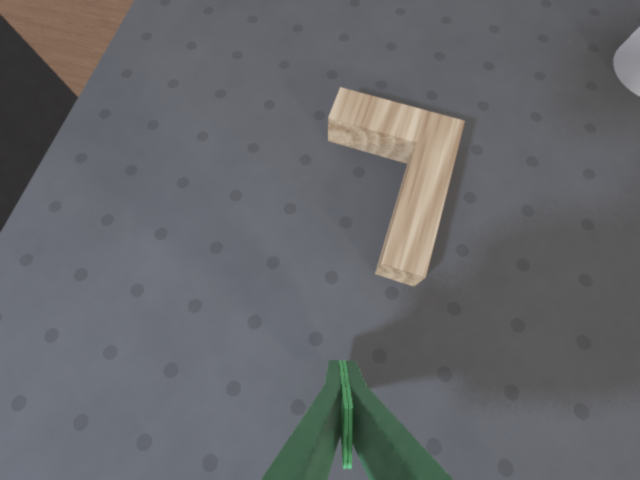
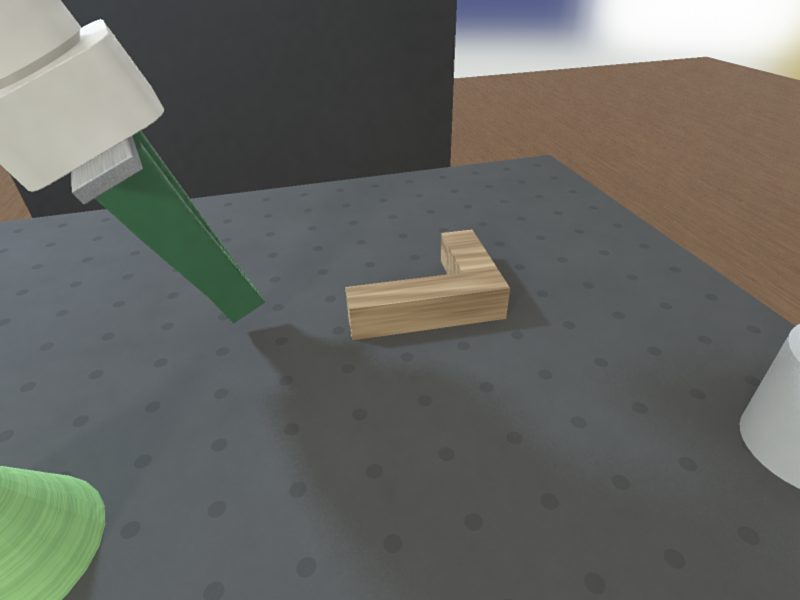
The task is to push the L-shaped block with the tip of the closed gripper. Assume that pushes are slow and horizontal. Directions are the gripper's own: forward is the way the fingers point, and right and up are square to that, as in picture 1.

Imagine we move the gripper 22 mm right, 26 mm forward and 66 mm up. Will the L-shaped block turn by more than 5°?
No.

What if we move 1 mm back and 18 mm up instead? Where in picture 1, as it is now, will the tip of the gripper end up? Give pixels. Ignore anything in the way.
(342, 343)

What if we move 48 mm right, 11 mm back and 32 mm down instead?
(459, 473)

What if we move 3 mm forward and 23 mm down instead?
(340, 429)

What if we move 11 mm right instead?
(366, 384)

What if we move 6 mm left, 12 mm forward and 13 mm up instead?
(329, 343)

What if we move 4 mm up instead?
(342, 374)
